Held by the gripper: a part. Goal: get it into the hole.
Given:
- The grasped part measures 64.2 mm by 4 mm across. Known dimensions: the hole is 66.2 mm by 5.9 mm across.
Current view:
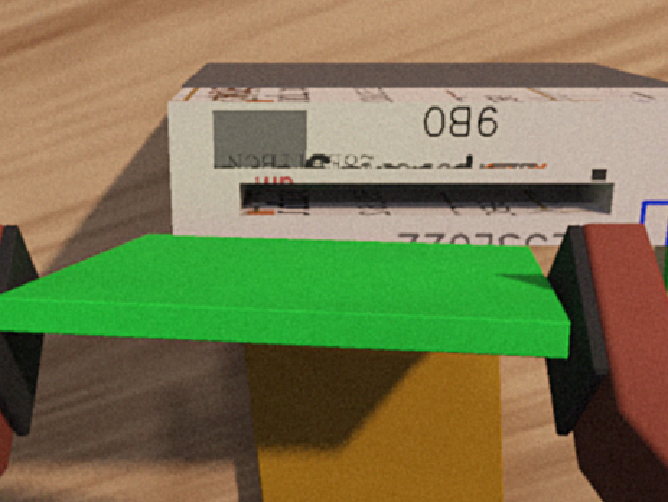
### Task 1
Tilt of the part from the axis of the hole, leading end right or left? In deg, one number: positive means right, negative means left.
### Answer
9
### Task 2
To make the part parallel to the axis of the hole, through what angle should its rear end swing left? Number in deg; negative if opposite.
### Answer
-9
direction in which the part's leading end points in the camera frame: [0.16, -0.20, 0.97]
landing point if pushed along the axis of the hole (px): (330, 235)
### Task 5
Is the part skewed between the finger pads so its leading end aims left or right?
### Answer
right
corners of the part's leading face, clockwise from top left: (149, 233), (528, 245), (527, 270), (149, 256)
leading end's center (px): (332, 251)
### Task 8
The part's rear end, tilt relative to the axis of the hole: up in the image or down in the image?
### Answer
up
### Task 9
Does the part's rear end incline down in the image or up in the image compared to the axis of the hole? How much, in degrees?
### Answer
up, 7°
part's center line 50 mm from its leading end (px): (281, 311)
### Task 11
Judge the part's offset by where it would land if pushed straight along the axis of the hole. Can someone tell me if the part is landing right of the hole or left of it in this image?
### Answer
It's landing left of it.
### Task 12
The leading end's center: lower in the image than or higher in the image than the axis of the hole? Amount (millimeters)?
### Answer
lower, 6.7 mm
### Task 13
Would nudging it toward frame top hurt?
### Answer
No
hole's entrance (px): (426, 199)
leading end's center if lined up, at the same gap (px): (434, 212)
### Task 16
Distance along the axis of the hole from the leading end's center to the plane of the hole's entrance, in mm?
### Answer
Hard to tell from nearly end-on: roughly 8 to 27 mm. A side view would help.
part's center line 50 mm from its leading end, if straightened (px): (349, 359)
